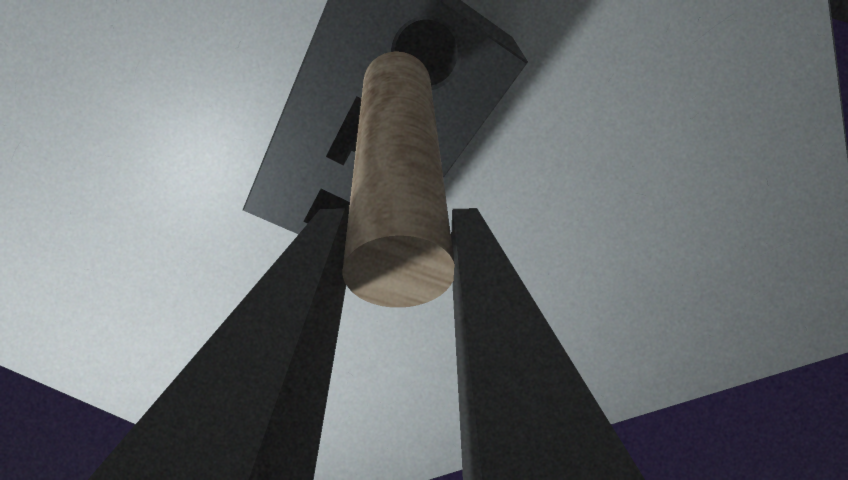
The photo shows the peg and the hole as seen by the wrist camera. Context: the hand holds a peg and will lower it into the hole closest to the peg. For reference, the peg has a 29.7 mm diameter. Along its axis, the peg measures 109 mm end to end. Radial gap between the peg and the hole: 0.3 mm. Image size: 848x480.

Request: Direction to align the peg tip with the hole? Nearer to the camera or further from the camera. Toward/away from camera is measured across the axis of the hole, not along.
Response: Nearer

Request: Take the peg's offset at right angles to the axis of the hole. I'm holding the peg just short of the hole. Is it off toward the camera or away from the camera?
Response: It's off away from the camera.

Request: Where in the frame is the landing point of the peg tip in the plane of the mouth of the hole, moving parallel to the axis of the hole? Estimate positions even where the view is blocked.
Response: (399, 68)

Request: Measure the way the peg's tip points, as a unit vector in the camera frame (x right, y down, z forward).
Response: [-0.05, -0.72, 0.69]

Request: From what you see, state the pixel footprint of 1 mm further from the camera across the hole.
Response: 2.2

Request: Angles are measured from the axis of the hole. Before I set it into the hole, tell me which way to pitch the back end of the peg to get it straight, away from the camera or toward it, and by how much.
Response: Toward the camera by 7°

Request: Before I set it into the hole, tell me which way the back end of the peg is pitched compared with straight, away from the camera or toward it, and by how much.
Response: Away from the camera by 7°

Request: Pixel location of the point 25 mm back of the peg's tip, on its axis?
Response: (397, 114)

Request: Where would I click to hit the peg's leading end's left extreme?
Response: (363, 82)

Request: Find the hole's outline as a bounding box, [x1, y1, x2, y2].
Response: [394, 20, 457, 86]

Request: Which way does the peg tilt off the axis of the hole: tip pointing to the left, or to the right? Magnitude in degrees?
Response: 4° left

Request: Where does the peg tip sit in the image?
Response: (397, 85)

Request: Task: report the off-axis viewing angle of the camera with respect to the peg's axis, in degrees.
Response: 26

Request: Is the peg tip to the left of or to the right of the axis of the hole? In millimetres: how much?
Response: 12.0 mm left

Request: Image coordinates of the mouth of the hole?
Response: (426, 55)

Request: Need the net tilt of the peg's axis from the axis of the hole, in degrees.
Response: 8
